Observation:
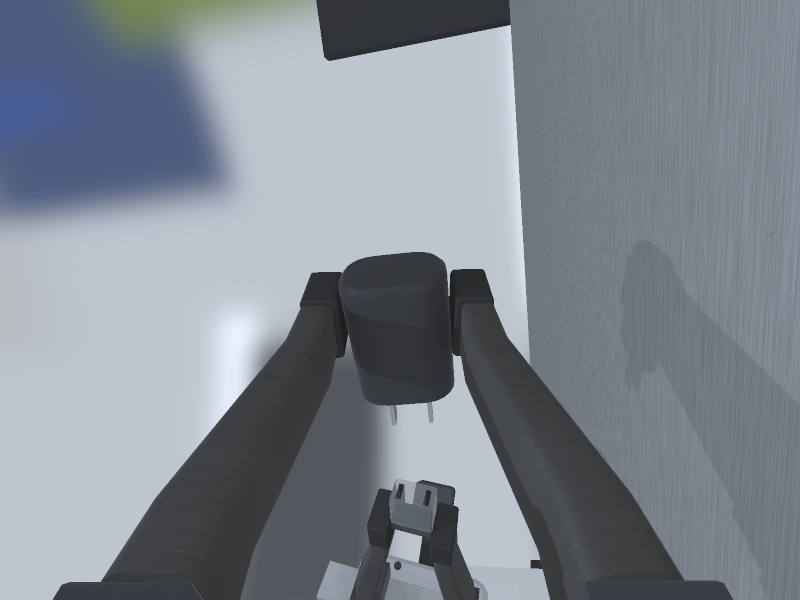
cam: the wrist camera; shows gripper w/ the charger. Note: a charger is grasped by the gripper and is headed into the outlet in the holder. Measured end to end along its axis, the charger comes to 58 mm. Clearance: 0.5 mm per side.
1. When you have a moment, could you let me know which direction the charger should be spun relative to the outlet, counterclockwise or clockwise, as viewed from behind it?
Clockwise

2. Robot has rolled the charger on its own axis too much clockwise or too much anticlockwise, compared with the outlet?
anticlockwise

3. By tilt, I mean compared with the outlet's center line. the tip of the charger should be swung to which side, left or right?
left

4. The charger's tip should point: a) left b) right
a

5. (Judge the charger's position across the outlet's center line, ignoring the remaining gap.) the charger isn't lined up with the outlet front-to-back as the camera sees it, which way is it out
forward, toward the camera

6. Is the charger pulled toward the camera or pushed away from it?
pulled

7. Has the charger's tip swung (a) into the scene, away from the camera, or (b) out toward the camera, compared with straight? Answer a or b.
b

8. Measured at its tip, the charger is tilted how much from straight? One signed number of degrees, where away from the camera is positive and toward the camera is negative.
-4°
